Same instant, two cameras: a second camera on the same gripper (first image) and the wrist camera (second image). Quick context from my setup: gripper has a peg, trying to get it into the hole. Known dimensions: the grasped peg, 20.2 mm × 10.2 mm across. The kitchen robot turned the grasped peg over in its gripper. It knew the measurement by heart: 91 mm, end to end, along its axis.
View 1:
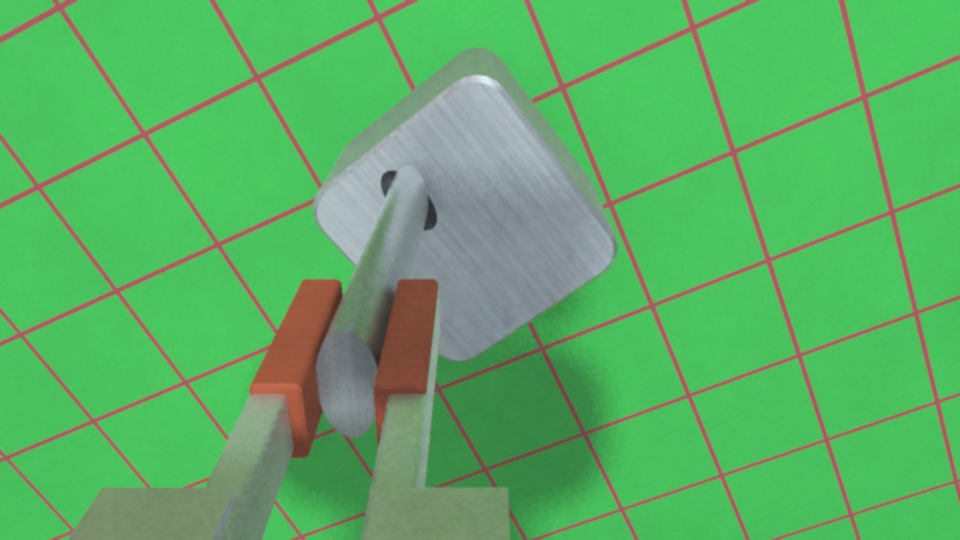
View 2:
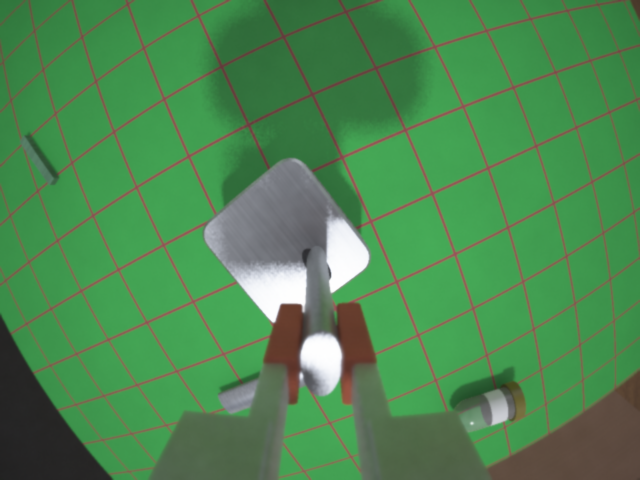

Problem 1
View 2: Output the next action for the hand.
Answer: Roll the peg 38° anticlockwise, as seen from its rear end. Then guide it straight in.

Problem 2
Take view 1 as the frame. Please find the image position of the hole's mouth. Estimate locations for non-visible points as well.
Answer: (409, 200)

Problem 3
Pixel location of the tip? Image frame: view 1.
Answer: (409, 201)

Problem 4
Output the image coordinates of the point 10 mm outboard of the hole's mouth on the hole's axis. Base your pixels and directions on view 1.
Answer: (405, 214)

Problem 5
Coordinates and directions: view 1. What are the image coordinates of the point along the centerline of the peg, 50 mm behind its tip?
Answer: (383, 278)

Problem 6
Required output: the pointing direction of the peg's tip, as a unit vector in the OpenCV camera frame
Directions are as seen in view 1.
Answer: [0.02, -0.41, 0.91]

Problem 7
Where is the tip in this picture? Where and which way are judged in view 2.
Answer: (316, 265)

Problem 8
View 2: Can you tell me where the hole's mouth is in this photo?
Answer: (317, 265)

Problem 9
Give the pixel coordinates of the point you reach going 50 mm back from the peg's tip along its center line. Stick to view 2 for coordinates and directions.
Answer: (318, 304)

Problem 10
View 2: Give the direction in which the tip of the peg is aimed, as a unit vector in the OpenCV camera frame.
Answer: [-0.02, -0.21, 0.98]

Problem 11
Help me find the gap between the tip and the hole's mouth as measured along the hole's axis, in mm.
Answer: 0 mm

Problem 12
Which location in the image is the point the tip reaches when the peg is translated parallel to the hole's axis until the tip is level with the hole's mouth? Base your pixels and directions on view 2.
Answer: (316, 265)

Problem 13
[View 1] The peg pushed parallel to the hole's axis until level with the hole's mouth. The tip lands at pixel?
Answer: (409, 201)

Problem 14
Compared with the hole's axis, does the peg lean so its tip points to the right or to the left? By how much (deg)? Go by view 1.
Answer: right, 1°

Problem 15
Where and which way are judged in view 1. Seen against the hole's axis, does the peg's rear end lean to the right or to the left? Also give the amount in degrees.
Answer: left, 1°
